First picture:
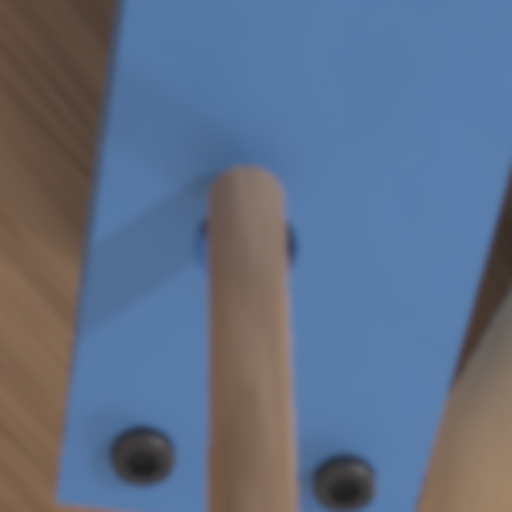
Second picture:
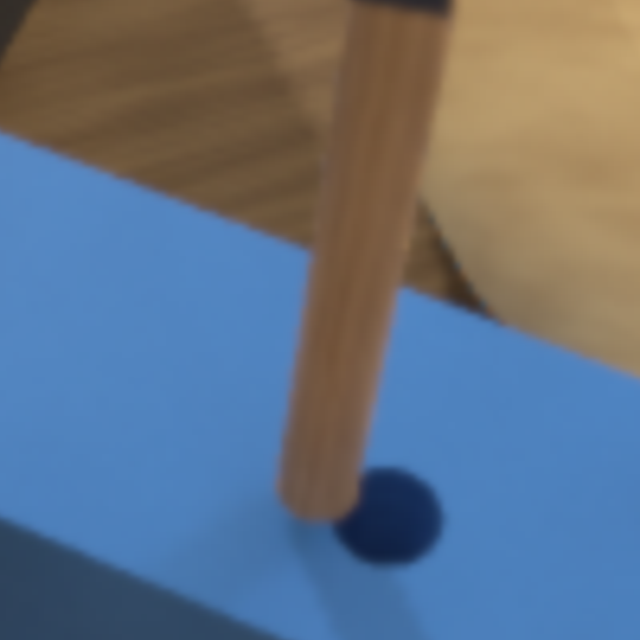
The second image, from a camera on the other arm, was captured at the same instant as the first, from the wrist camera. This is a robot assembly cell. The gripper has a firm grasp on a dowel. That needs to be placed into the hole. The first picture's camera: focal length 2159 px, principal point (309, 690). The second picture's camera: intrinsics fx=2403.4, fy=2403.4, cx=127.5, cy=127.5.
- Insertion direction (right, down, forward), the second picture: [0.01, 0.61, 0.79]
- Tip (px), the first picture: (245, 197)
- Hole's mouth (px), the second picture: (386, 516)

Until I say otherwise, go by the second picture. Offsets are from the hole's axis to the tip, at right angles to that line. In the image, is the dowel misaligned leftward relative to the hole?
Yes

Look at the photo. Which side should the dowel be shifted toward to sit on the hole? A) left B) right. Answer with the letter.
B
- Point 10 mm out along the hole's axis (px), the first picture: (245, 334)
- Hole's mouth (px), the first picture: (245, 247)

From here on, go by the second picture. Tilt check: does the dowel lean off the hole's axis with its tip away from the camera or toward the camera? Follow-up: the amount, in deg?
0°

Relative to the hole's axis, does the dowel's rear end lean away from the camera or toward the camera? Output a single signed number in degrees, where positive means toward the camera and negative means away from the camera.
0
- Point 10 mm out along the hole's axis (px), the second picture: (400, 430)
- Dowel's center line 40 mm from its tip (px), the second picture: (392, 60)
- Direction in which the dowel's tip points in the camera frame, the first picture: [-0.03, -0.71, 0.71]
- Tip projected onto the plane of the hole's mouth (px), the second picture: (315, 498)
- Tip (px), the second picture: (316, 488)

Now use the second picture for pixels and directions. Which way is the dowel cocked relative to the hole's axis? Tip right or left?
Left

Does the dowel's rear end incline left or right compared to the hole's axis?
Right
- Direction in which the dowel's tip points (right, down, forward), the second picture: [-0.03, 0.61, 0.79]
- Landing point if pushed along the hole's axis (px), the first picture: (245, 187)
